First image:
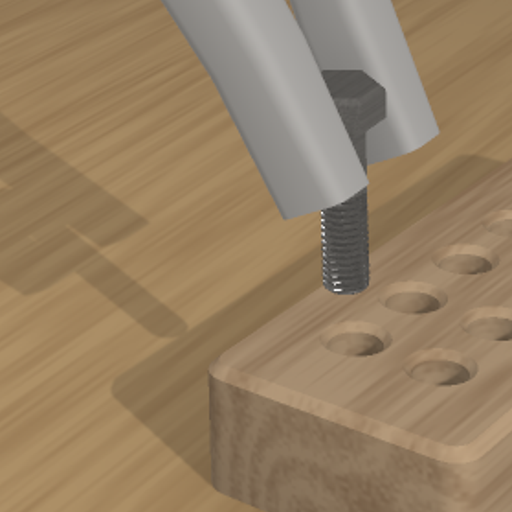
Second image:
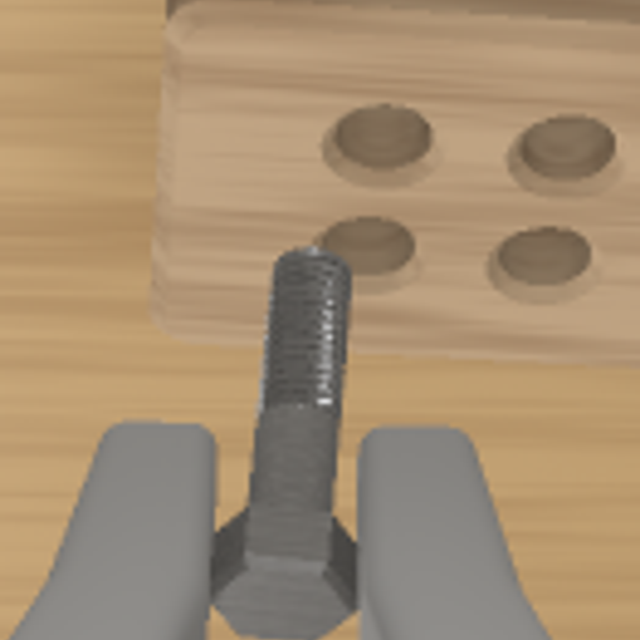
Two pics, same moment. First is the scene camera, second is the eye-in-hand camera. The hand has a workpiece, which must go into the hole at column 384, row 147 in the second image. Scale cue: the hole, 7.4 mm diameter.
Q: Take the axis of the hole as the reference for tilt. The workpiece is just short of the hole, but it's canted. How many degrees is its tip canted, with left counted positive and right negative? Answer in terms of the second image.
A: -4°
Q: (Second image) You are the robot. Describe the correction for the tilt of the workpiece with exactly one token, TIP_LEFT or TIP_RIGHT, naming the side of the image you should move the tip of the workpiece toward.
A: TIP_LEFT
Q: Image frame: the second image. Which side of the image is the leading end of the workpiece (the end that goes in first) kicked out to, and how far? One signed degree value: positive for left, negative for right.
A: -4°
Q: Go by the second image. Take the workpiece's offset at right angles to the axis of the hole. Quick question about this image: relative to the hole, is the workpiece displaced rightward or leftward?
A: It's displaced leftward.
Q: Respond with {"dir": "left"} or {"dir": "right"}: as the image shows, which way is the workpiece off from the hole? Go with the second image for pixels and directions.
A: {"dir": "left"}
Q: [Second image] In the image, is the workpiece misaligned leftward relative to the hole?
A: Yes
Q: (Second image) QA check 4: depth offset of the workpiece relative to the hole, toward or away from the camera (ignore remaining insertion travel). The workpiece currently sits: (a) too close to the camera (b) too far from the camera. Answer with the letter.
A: b
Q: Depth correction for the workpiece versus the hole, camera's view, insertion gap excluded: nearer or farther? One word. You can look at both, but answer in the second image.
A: nearer
